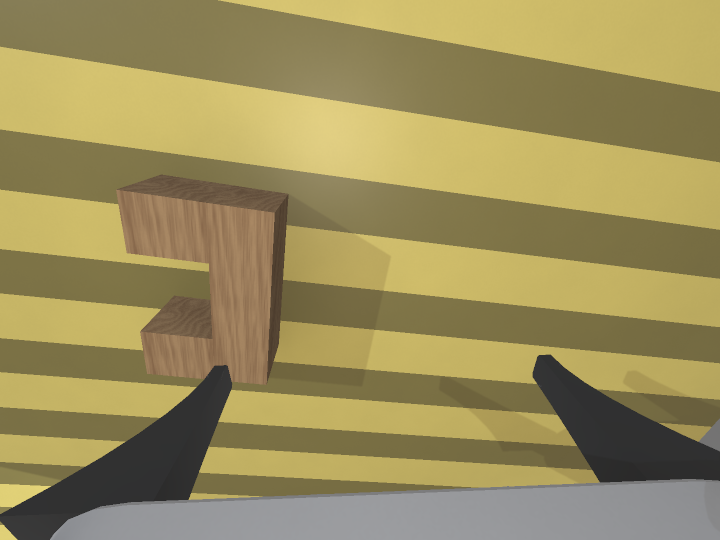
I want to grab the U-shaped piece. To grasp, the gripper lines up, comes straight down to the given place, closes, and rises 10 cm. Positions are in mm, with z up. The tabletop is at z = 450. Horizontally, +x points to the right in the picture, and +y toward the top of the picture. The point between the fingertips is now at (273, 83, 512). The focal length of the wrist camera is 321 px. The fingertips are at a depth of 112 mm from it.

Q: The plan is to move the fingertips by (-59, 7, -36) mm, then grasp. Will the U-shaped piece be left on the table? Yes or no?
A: No

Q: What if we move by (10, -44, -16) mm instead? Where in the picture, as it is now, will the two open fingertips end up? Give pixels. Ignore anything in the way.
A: (281, 422) and (515, 413)

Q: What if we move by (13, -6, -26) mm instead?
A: (282, 340) and (529, 333)
